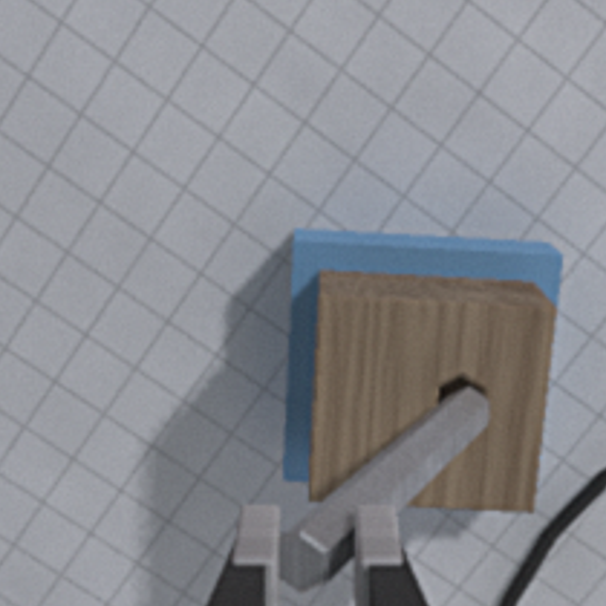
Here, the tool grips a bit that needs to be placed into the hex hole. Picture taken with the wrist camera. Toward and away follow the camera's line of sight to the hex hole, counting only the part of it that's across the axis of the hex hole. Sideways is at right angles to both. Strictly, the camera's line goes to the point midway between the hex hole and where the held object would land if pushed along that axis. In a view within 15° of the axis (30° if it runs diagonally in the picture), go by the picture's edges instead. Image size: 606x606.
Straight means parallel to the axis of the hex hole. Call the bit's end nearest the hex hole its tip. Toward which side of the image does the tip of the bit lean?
Right
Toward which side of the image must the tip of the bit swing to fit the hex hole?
Left
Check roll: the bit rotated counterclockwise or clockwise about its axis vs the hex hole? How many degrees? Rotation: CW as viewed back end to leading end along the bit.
counterclockwise, 3°
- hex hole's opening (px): (459, 401)
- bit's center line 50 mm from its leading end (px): (381, 489)
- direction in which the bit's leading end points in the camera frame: [0.37, -0.31, 0.88]
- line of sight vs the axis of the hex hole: 16°
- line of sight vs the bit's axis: 21°
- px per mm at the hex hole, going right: 5.3
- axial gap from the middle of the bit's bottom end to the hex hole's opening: 4.5 mm
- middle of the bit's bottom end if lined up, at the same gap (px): (461, 407)
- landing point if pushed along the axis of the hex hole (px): (466, 403)
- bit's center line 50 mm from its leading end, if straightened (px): (504, 496)
